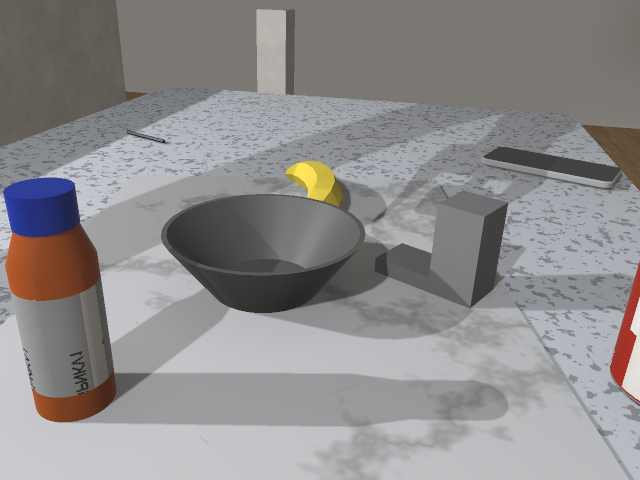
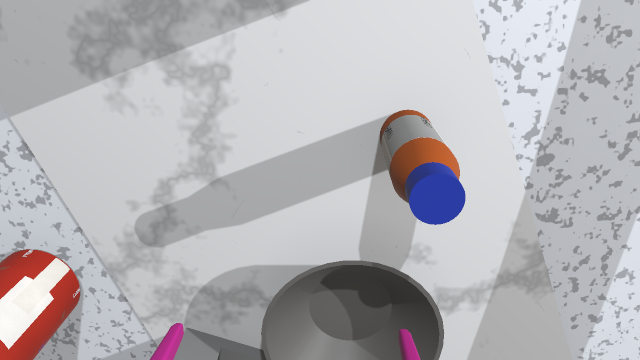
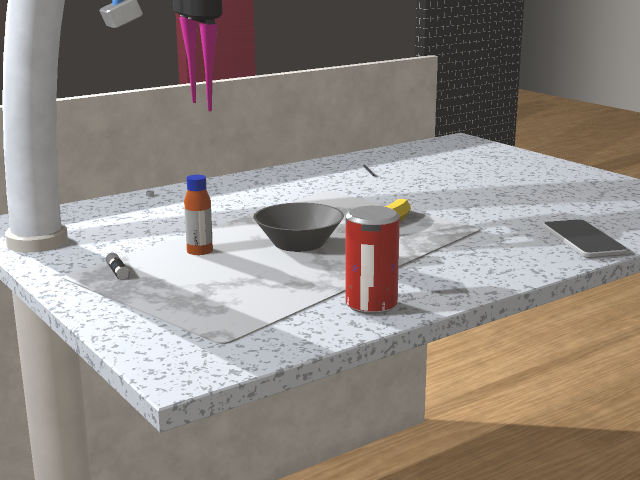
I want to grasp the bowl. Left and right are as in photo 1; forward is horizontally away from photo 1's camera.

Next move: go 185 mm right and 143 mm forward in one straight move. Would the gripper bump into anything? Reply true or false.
false
